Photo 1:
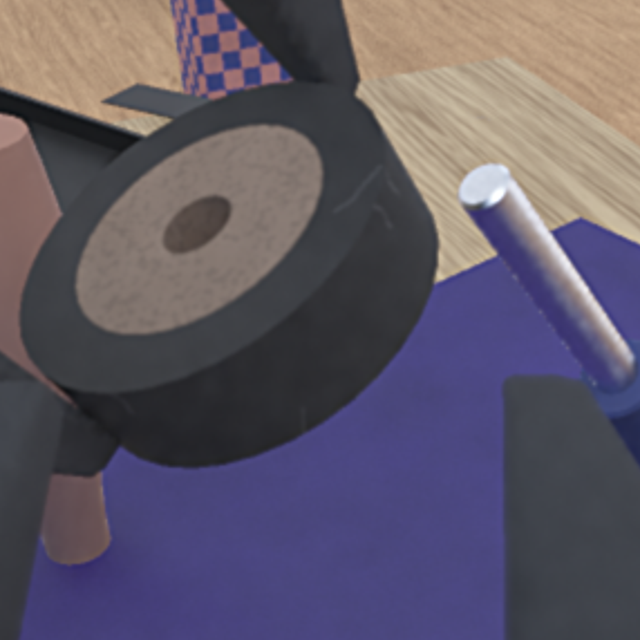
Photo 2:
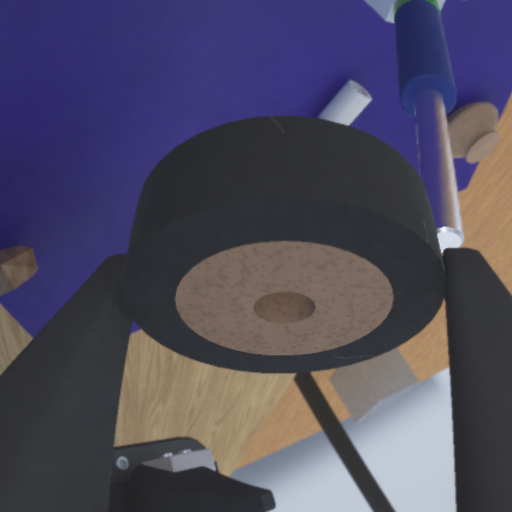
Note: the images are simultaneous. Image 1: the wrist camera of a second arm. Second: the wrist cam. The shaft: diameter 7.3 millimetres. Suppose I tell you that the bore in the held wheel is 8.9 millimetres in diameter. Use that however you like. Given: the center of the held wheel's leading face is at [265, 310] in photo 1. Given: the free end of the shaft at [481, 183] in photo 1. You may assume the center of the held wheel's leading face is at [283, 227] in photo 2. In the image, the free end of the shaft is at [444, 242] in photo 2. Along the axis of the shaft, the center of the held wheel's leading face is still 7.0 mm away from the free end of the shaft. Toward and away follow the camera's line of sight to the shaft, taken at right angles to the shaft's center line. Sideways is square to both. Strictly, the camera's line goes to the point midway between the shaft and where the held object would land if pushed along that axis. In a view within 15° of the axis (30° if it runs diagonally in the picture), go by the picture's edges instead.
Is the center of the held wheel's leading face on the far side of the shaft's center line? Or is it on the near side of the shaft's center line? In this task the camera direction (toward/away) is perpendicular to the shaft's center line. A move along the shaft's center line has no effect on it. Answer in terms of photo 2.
Near side

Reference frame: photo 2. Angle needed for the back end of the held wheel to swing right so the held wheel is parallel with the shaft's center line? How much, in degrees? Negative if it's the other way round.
-6

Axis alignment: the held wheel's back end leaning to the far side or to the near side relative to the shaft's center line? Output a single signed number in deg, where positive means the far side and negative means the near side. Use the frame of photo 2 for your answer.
2

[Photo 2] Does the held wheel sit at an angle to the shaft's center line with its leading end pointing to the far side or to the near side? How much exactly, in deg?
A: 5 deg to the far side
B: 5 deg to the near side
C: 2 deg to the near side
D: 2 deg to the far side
C

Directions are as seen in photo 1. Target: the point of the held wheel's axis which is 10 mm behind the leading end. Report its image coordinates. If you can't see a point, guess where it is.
[220, 253]

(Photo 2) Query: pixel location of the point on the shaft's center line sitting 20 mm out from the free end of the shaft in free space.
[453, 338]

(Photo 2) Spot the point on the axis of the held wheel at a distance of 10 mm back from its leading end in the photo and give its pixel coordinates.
[284, 280]

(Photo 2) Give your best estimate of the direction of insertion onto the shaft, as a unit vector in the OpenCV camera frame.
[0.00, -0.81, 0.59]

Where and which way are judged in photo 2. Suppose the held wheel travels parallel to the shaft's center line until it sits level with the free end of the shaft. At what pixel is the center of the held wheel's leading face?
[288, 195]

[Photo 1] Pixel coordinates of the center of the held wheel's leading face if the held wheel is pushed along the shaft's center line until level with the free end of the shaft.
[298, 342]
